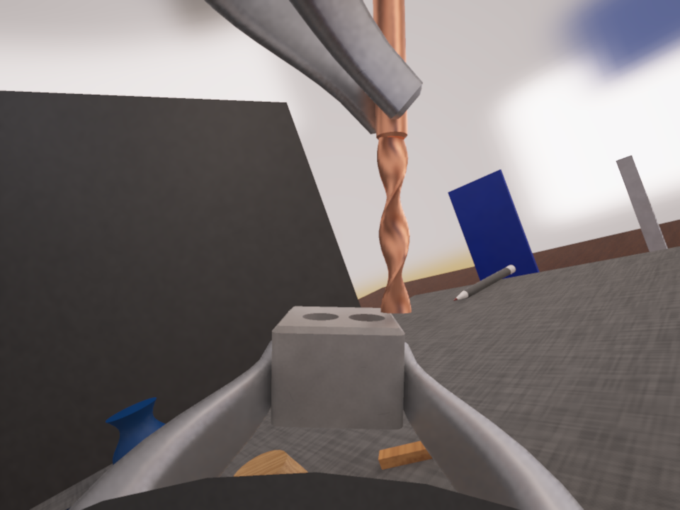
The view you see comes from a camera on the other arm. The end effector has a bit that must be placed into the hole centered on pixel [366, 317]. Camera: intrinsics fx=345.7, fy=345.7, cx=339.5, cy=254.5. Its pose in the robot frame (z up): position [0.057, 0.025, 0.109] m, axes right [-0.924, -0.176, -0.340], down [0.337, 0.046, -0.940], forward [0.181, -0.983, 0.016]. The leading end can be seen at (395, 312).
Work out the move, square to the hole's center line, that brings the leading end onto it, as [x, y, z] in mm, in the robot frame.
[9.5, 2.4, 3.7]
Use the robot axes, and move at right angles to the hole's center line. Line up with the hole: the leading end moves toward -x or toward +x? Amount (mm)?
+x, 9.5 mm
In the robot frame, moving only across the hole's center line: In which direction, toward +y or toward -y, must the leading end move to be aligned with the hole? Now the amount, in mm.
+y, 2.4 mm
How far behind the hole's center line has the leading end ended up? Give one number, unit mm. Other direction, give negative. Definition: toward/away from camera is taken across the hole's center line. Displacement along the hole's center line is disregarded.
+1.9
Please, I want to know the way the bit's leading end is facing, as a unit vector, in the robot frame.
[0.32, 0.00, -0.95]
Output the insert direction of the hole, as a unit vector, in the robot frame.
[0.36, 0.03, -0.93]
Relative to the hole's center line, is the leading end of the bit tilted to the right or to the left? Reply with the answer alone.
right
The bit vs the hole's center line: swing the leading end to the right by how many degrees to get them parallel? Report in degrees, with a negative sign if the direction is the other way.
-3
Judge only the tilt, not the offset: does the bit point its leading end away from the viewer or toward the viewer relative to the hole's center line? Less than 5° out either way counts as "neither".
neither
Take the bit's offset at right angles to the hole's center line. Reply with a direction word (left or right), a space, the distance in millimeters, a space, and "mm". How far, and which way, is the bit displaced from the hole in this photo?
right 10.3 mm
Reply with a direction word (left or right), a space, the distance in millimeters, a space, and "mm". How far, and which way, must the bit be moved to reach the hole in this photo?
left 10.3 mm
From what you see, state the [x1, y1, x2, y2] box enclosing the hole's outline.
[348, 313, 385, 321]
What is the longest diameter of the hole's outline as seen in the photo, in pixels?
37 px
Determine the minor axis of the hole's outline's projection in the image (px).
7 px
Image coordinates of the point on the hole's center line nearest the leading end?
(366, 311)
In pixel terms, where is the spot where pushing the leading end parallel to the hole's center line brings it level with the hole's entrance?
(395, 317)
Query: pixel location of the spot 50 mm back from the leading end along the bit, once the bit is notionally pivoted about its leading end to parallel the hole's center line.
(399, 171)
